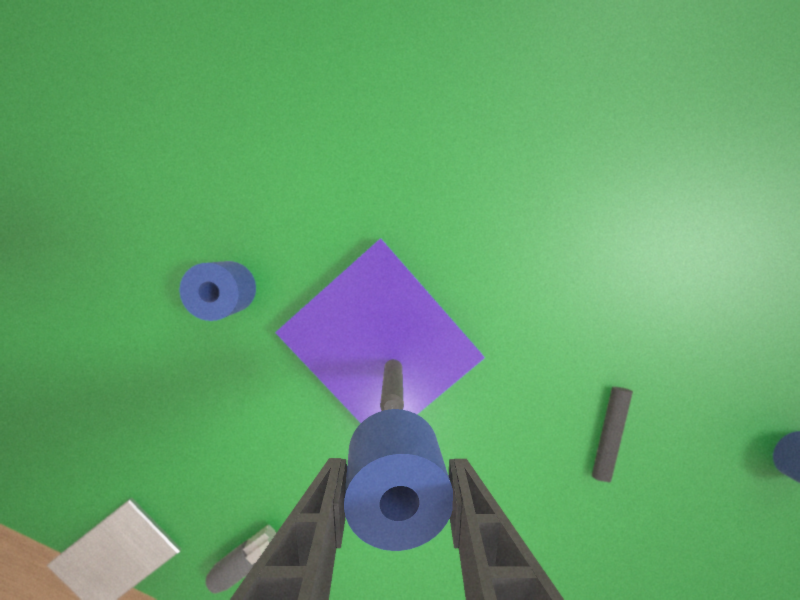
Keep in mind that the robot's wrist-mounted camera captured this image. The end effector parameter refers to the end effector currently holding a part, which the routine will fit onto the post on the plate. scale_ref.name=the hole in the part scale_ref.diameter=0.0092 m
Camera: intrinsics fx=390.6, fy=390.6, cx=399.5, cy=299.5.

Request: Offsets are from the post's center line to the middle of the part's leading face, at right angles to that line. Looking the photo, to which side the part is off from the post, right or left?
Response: Right

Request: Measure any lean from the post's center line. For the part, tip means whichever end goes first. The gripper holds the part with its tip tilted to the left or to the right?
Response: The tip is tilted to the left.

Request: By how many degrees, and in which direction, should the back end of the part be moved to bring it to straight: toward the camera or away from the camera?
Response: 3°, toward the camera
